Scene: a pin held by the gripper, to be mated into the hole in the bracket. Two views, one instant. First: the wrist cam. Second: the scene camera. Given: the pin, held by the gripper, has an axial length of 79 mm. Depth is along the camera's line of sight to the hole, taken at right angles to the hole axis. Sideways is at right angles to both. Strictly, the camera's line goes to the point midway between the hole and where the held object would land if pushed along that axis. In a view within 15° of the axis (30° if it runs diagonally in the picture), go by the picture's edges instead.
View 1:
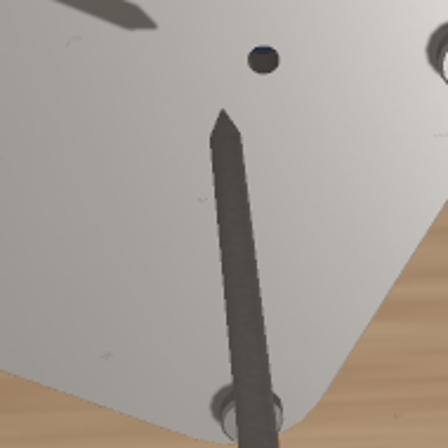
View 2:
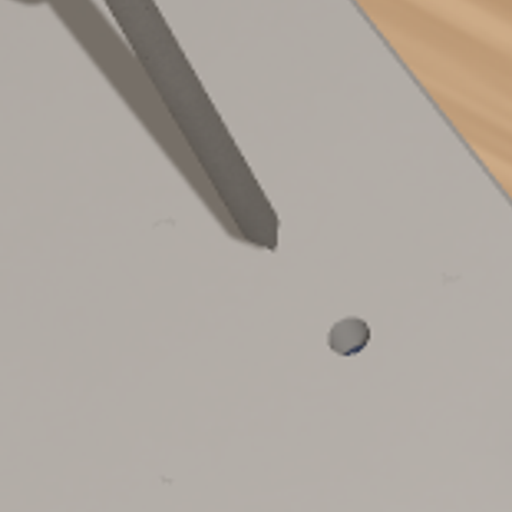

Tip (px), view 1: (222, 110)
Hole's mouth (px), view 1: (263, 60)
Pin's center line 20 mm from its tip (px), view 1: (242, 290)
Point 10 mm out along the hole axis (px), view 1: (266, 123)
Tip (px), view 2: (273, 248)
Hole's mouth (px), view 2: (349, 336)
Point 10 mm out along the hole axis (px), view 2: (310, 253)
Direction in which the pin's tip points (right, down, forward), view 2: [0.19, 0.38, 0.90]
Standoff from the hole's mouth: 8.2 mm
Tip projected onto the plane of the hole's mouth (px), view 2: (305, 316)
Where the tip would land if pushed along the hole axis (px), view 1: (223, 59)
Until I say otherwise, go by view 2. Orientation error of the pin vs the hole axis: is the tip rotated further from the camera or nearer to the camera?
Further
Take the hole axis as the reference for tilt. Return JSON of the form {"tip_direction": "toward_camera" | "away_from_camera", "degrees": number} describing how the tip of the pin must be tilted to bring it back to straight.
{"tip_direction": "toward_camera", "degrees": 6}
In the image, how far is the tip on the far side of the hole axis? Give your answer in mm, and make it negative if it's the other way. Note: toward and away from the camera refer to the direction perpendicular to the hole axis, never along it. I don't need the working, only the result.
2.7
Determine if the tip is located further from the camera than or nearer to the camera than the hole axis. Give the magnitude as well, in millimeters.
2.7 mm further
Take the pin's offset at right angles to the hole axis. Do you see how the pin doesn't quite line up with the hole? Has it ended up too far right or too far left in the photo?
It's ended up too far left.
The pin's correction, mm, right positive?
1.9 mm
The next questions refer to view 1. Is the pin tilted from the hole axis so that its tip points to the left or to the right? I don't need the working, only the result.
Left
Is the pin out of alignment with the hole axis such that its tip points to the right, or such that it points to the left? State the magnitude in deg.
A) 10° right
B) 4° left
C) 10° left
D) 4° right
B
